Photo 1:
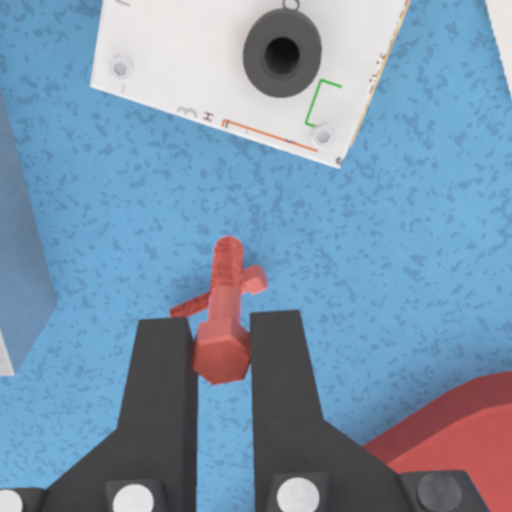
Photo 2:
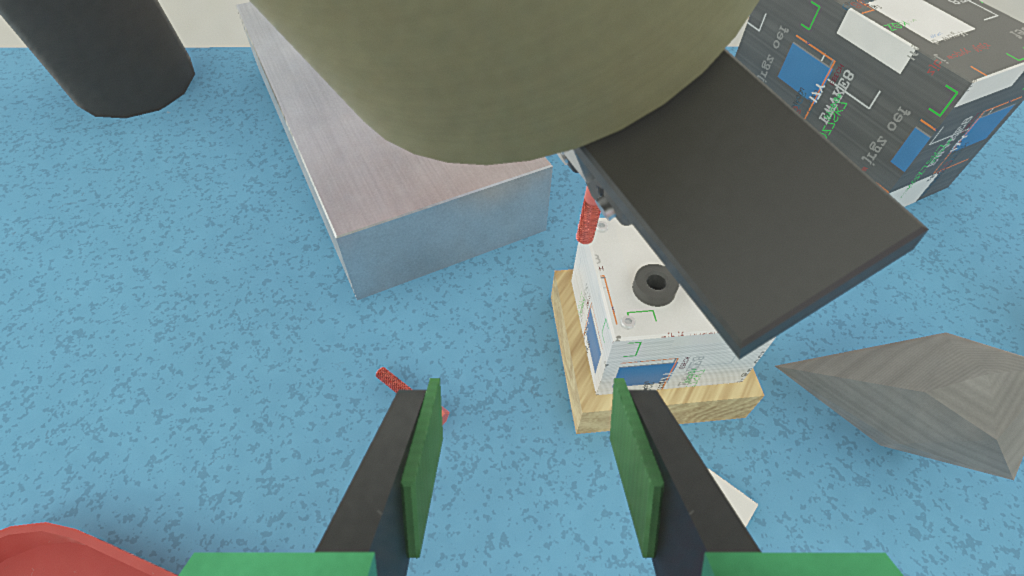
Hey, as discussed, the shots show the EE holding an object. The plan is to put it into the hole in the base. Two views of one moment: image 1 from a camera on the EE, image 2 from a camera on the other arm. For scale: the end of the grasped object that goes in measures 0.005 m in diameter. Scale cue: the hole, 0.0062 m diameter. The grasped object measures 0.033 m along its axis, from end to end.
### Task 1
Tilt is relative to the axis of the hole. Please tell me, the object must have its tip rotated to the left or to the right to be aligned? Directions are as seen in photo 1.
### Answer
To the right.
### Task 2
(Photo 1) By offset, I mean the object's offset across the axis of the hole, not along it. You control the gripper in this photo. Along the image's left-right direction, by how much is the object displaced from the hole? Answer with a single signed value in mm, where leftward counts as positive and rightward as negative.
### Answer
+1 mm
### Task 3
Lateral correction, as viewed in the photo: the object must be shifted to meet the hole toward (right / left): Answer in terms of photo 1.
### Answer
Right
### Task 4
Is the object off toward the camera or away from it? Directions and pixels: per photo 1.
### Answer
away
